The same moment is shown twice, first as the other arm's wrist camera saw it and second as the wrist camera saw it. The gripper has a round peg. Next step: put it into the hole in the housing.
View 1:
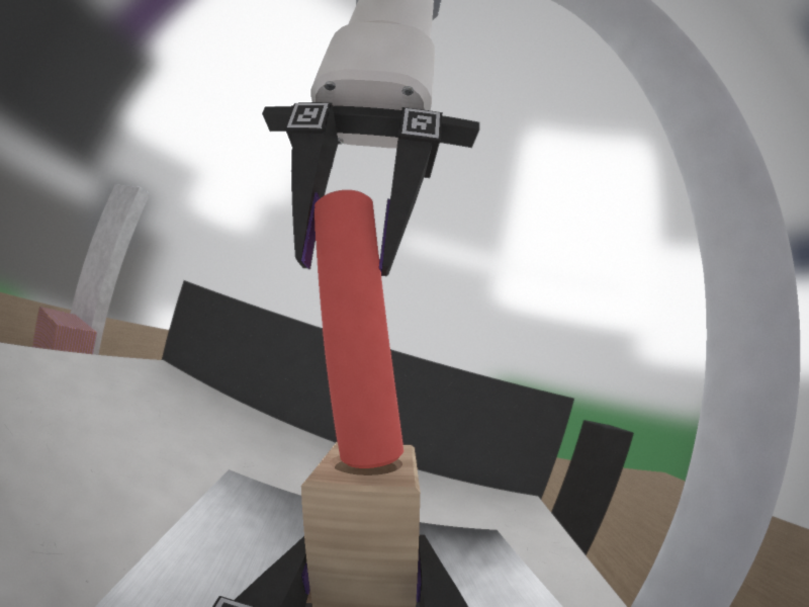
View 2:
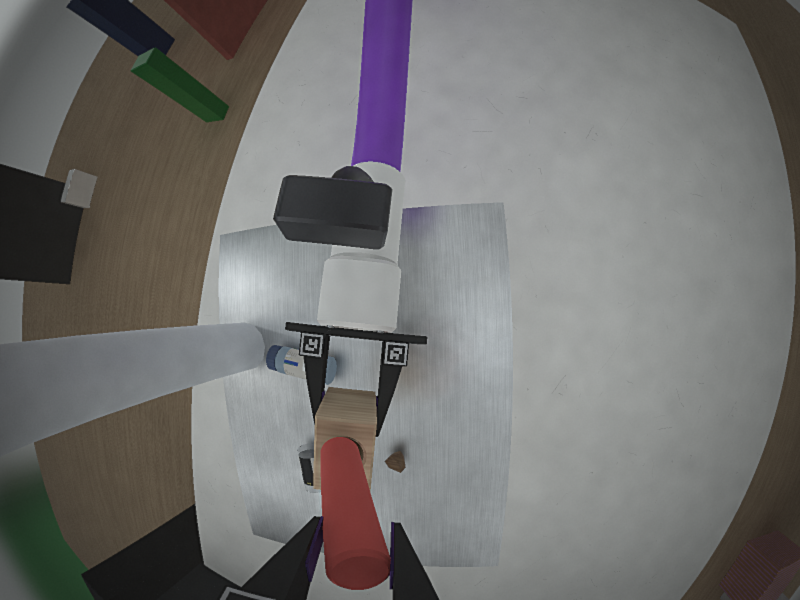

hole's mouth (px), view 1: (366, 462)
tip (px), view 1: (372, 459)
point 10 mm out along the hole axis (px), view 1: (366, 439)
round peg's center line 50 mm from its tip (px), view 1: (355, 329)
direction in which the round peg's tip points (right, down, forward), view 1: [0.13, 0.98, -0.14]
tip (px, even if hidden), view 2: (339, 452)
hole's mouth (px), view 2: (344, 455)
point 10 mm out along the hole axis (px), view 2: (343, 463)
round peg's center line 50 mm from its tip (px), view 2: (346, 497)
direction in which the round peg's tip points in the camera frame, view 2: [-0.23, -0.01, 0.97]
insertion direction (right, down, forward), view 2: [-0.09, -0.01, 1.00]
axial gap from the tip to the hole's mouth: 3 mm
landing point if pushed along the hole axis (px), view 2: (340, 450)
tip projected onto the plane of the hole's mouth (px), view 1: (372, 466)

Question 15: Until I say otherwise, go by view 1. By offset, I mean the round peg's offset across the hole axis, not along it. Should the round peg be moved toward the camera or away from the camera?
away from the camera

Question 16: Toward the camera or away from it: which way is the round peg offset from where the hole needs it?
Toward

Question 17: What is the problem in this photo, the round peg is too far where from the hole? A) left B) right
B

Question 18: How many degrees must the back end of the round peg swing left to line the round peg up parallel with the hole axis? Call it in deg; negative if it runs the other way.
-8

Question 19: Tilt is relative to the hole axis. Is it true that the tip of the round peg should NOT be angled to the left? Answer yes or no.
no

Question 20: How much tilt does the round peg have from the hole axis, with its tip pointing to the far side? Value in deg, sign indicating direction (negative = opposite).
0

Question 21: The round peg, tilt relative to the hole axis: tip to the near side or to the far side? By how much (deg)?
0°

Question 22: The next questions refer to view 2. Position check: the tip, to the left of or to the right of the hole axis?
left

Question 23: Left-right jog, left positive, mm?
-3 mm
